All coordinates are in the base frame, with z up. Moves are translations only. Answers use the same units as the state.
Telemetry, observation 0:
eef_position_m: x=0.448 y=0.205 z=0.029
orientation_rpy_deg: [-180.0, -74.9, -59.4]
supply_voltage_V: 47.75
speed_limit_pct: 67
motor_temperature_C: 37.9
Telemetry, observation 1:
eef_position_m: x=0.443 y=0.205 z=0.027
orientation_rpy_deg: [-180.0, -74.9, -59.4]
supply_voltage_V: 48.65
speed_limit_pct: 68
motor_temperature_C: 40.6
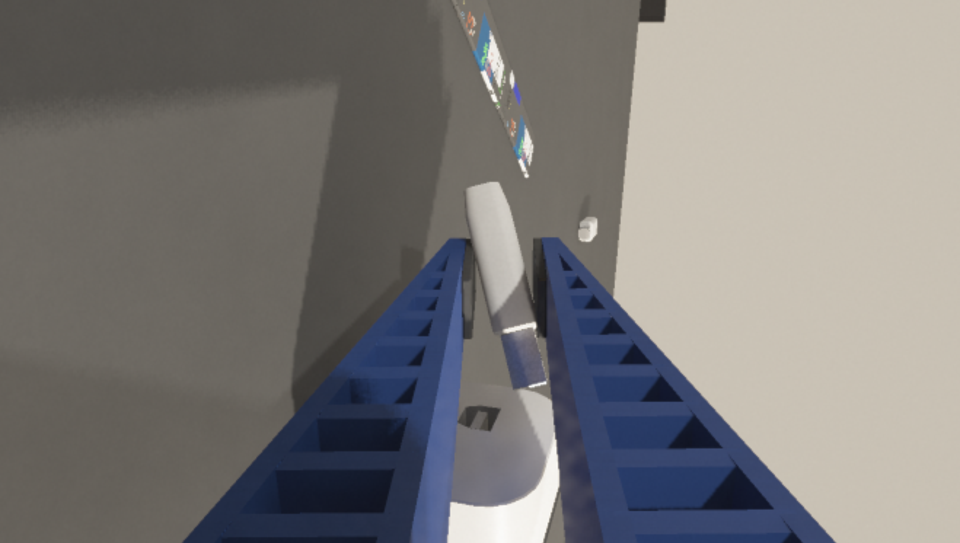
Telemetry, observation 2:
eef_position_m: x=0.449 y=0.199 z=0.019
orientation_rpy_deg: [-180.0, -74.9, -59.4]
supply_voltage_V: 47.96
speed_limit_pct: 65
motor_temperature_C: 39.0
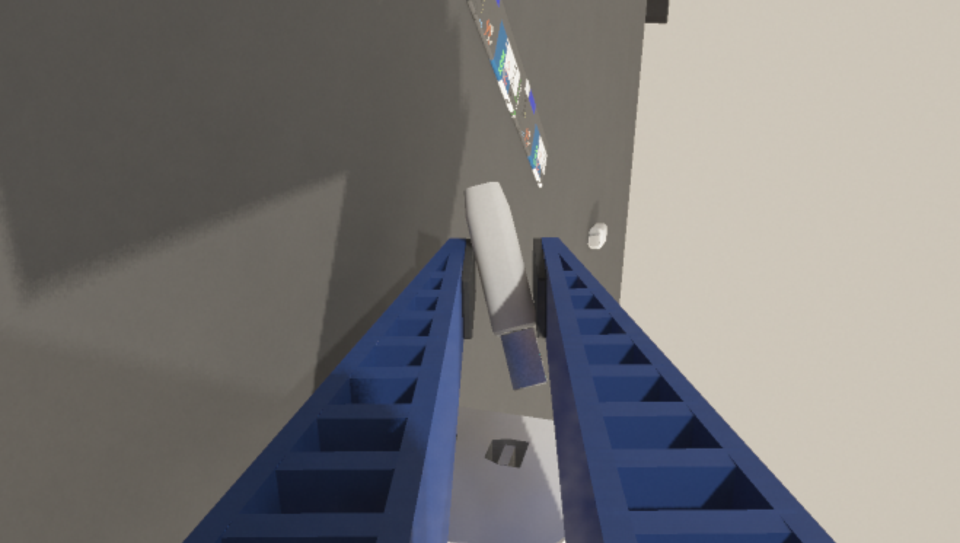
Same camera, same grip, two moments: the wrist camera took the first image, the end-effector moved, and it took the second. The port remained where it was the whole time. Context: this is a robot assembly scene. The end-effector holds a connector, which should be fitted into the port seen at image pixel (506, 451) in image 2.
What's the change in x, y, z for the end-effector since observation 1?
x=0.006 y=-0.006 z=-0.008

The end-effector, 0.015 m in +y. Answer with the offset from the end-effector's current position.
x=0.000 y=0.015 z=0.000
